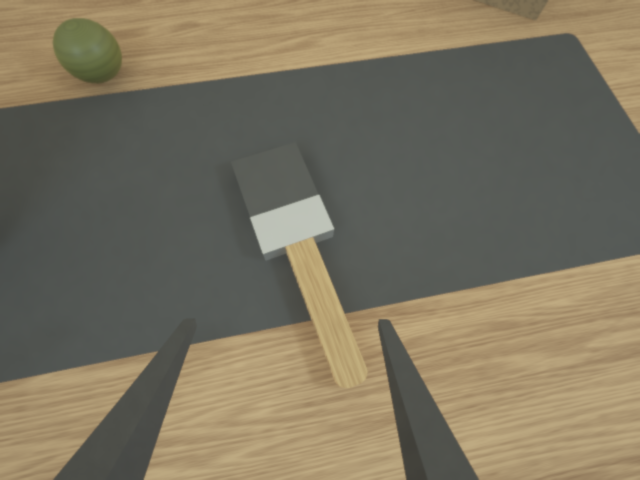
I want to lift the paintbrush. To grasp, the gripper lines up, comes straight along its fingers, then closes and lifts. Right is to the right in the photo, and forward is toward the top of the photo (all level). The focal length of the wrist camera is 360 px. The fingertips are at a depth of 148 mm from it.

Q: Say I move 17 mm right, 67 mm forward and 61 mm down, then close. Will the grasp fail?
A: Yes.

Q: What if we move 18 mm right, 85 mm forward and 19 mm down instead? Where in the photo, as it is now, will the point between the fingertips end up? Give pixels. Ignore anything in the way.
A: [327, 171]

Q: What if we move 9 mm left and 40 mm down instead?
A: [274, 334]

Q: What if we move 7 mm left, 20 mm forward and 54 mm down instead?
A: [282, 302]
